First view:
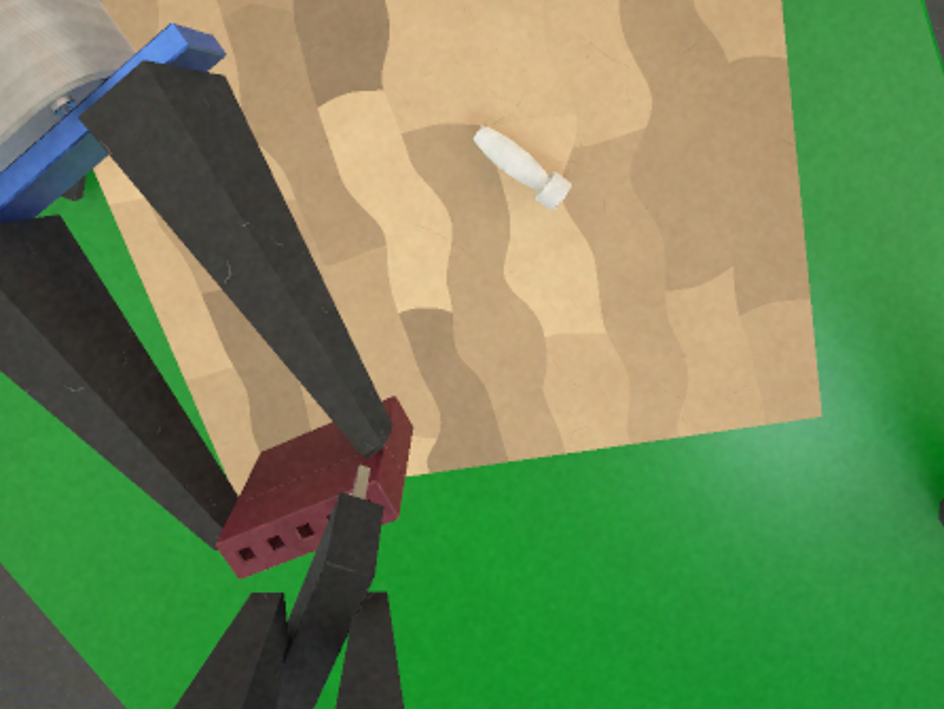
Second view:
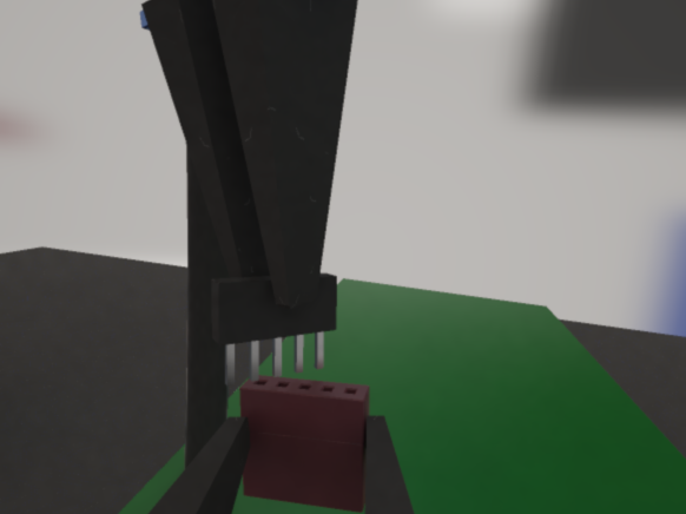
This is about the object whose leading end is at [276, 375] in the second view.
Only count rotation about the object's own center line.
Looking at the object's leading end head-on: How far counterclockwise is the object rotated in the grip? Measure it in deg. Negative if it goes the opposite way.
22
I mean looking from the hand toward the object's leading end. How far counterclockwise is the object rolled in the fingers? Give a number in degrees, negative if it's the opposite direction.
-22
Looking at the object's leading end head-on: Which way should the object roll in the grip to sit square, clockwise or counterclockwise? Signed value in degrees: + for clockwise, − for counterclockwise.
22
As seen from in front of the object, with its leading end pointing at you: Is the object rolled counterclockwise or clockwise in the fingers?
Counterclockwise
